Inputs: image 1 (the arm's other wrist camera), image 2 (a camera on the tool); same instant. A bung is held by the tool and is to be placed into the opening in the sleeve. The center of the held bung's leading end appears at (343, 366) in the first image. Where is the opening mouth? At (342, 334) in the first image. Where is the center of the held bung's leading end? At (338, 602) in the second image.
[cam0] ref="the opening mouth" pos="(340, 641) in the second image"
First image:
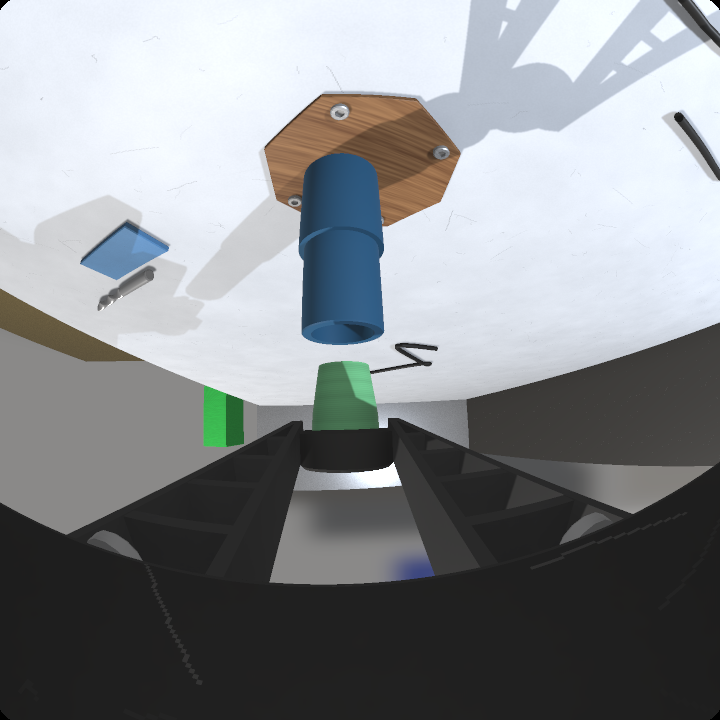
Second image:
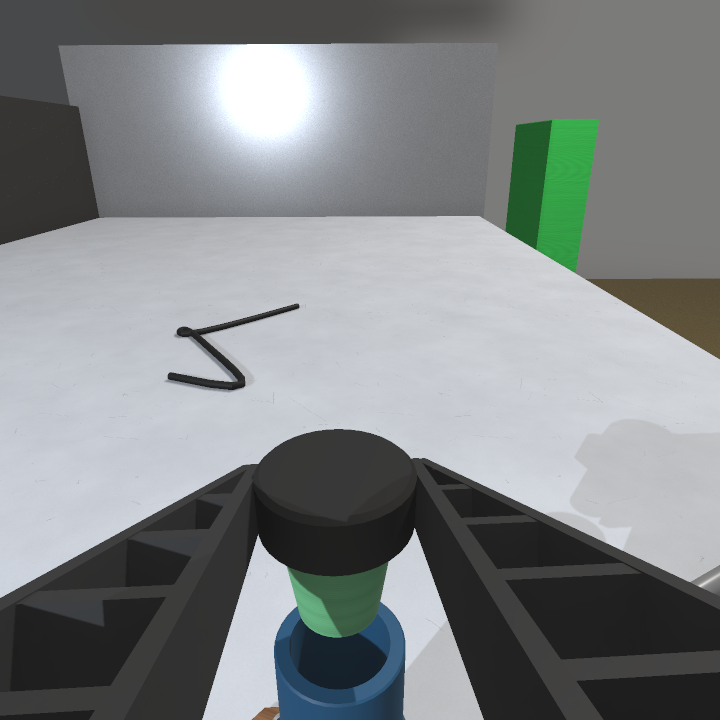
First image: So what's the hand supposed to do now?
It's lined up and straight, so slide it straight in.
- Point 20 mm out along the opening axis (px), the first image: (344, 395)
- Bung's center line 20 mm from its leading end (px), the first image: (345, 428)
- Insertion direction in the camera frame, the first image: [-0.04, -0.98, 0.21]
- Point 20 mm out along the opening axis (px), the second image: (338, 566)
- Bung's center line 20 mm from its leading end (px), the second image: (336, 521)
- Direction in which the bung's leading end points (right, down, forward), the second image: [0.00, 0.93, 0.38]
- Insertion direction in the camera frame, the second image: [0.00, 0.93, 0.38]
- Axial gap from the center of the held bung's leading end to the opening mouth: 11 mm
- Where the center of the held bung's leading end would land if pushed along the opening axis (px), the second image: (340, 641)
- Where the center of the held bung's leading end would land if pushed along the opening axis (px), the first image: (342, 334)
